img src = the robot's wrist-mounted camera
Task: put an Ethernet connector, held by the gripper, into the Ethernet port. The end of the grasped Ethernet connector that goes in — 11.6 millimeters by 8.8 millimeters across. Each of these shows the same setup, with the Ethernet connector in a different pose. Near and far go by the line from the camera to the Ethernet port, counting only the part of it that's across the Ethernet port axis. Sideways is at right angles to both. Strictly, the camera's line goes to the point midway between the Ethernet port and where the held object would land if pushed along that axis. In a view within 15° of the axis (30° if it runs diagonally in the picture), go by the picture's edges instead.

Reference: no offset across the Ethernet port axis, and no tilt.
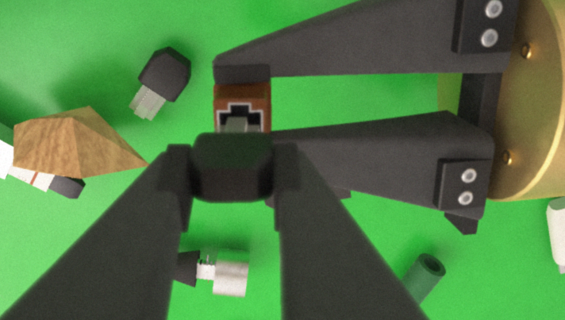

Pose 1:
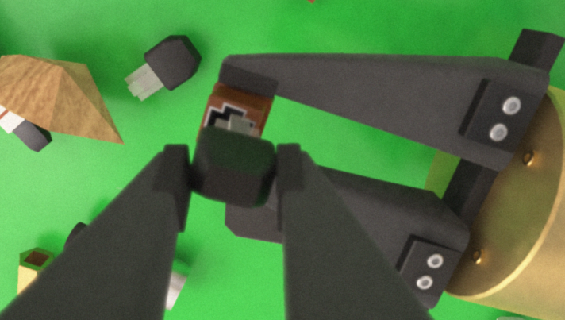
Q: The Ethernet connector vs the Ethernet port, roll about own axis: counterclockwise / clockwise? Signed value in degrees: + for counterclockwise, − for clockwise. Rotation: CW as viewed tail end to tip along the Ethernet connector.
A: 2.5
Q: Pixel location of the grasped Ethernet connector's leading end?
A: [235, 135]
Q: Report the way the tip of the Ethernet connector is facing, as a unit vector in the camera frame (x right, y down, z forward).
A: [-0.05, -0.43, 0.90]

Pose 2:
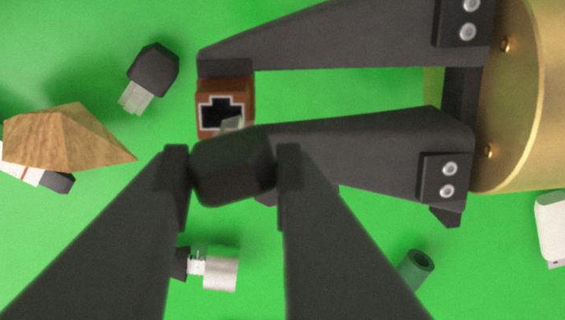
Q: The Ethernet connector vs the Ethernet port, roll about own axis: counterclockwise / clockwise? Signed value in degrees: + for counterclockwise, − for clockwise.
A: 16.8
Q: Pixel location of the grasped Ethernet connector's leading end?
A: [238, 136]
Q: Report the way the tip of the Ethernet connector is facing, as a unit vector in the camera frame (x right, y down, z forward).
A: [-0.02, -0.40, 0.91]

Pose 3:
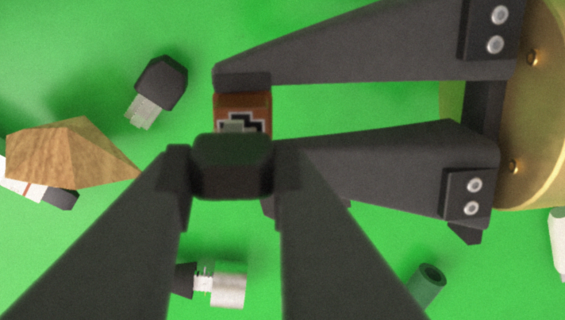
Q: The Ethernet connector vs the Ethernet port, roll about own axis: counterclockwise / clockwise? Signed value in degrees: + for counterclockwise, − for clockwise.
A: 0.0
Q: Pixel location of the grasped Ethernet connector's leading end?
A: [234, 139]
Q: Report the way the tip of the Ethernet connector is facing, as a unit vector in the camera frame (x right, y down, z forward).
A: [-0.06, -0.36, 0.93]

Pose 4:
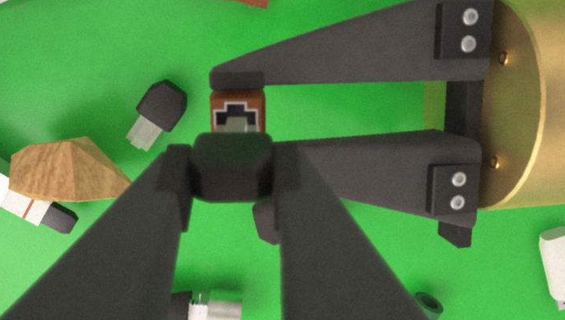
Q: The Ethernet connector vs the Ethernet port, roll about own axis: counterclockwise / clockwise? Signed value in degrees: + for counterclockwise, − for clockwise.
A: 0.0
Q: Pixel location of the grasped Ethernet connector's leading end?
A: [238, 136]
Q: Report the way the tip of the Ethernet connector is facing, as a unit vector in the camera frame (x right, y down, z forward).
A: [-0.02, -0.40, 0.91]

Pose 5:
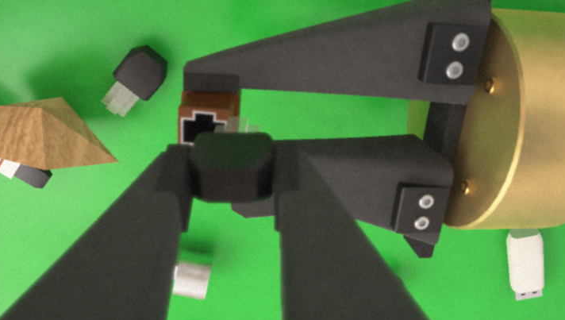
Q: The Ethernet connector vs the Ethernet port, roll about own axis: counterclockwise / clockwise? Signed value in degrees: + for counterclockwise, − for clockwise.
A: 5.2
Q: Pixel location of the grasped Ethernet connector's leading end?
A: [238, 136]
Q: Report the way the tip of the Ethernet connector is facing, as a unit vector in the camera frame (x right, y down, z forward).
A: [0.00, -0.41, 0.91]

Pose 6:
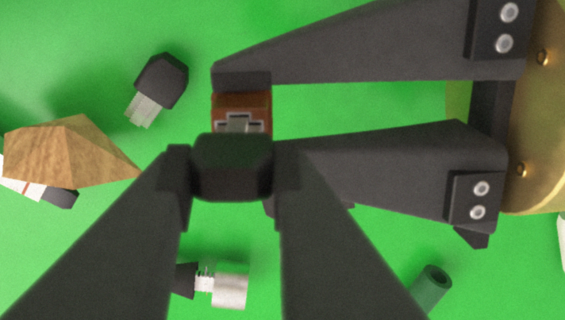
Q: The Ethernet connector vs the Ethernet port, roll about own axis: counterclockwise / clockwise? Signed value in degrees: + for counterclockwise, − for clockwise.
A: 0.0
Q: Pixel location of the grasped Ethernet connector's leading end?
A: [239, 137]
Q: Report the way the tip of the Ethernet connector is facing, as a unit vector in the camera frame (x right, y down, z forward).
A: [0.00, -0.40, 0.92]

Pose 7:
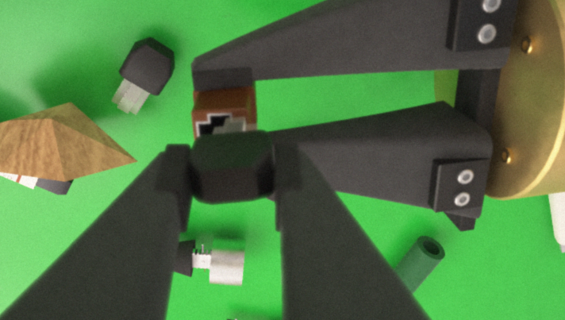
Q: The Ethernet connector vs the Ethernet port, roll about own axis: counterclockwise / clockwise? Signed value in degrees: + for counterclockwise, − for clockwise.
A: 3.5
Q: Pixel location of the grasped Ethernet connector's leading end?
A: [238, 136]
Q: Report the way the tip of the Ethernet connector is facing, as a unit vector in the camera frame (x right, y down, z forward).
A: [-0.02, -0.40, 0.91]
